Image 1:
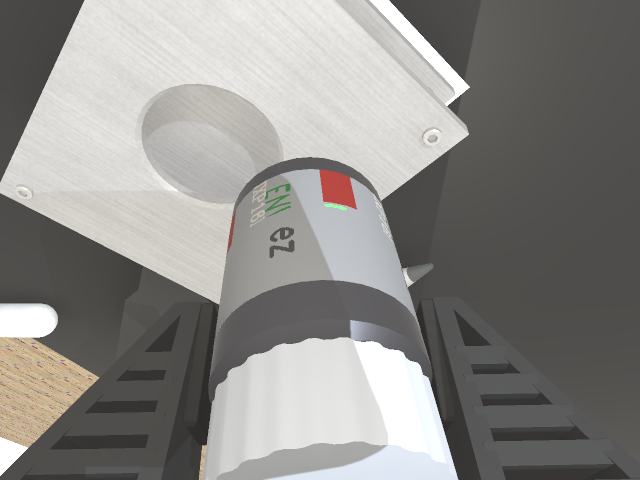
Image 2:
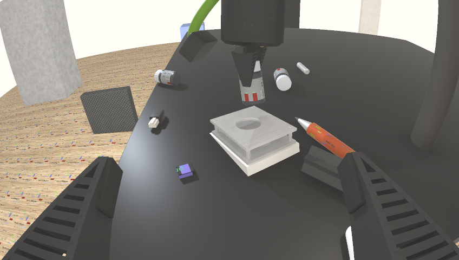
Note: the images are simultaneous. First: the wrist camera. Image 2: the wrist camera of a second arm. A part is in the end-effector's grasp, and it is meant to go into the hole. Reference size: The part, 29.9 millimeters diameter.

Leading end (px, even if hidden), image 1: (308, 218)
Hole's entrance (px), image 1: (210, 153)
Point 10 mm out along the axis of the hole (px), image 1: (200, 180)
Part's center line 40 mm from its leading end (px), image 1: (321, 394)
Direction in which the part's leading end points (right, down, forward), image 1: [-0.06, -0.64, 0.77]
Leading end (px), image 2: (254, 102)
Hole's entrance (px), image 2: (248, 123)
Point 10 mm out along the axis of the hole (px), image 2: (248, 116)
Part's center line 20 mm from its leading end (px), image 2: (252, 88)
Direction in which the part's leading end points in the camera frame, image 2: [0.16, 0.93, 0.34]
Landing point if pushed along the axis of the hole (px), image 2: (254, 115)
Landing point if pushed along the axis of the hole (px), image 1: (313, 165)
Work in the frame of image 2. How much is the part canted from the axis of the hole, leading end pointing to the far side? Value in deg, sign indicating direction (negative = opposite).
-8
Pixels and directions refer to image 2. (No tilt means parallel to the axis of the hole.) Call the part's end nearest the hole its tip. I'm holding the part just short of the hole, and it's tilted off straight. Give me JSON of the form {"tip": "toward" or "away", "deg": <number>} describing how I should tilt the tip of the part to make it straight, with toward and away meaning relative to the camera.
{"tip": "away", "deg": 8}
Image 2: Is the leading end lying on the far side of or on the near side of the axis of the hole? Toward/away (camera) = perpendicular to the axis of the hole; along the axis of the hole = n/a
Far side
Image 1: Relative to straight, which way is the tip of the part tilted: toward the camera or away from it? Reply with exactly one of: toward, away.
away
